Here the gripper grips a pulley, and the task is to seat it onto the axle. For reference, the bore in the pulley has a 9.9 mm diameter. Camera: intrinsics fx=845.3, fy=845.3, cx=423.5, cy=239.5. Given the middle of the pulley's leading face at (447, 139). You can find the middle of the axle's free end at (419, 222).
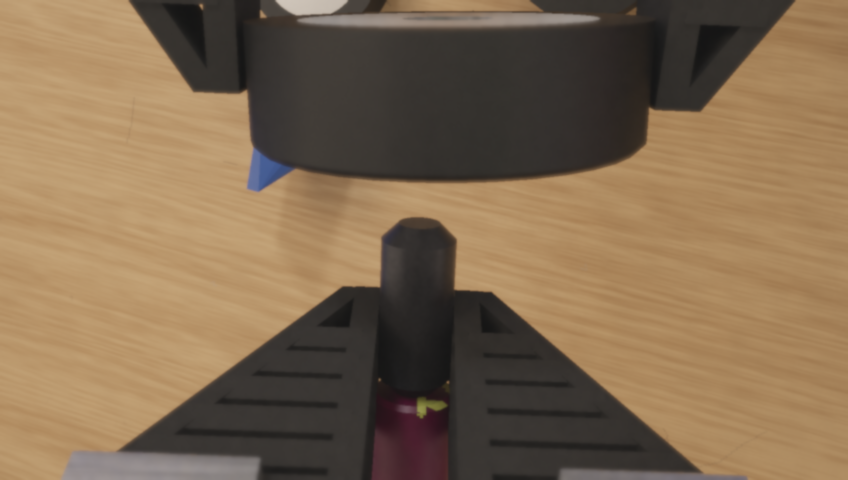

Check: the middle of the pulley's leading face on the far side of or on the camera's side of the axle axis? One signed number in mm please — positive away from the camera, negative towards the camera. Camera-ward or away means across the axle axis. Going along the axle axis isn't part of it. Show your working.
Leading end at (447, 139), axle at (419, 222)
Gap along the axis ≈ 10.5 mm
Pushed straight on, it lands at (443, 229)
Its miss has a component of 5.7 px towards the camera
Scale that way ≈ 2.38 px/mm
Offset = 5.7 / 2.38 = 2.4 mm
So: -2.4
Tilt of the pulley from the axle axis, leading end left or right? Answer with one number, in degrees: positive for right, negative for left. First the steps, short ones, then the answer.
Leading end at (447, 139)
10 mm back along its center line: (447, 48)
If it were straight, that would be at (452, 49)
The difference has a component of 4.2 px left
At about 9.2 px/mm, that's 4.2 / 9.2 = 0.5 mm
Its tail end leans asin(0.5 / 10) = 3° that way, so its leading end points right
So: 3
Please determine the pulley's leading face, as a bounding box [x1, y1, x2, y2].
[251, 111, 645, 184]
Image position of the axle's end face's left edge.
(398, 221)
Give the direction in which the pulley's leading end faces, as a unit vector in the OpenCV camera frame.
[0.01, 0.96, 0.30]
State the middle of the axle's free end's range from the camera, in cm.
10.0 cm
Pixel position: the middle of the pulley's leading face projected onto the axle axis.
(423, 135)
